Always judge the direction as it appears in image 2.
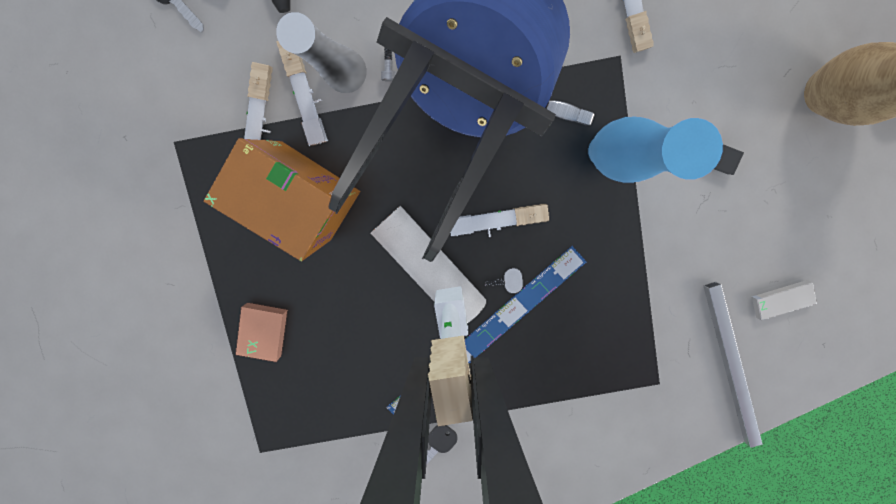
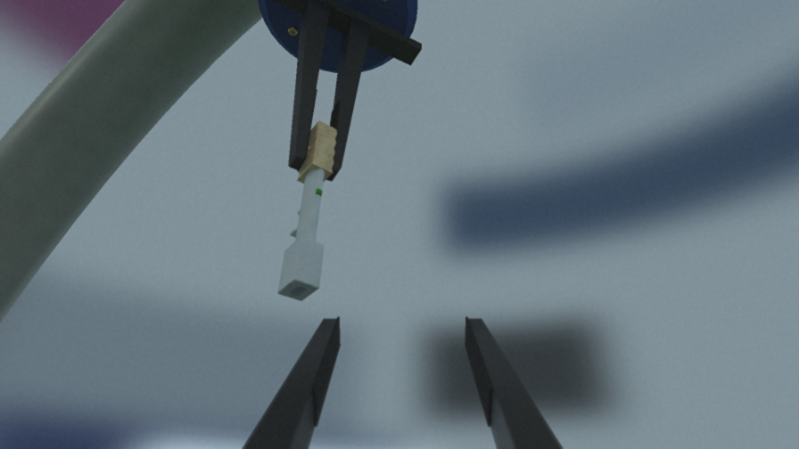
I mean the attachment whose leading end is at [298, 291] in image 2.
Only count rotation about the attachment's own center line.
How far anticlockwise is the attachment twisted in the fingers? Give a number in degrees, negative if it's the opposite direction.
-9

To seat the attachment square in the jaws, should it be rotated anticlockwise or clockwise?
Anticlockwise
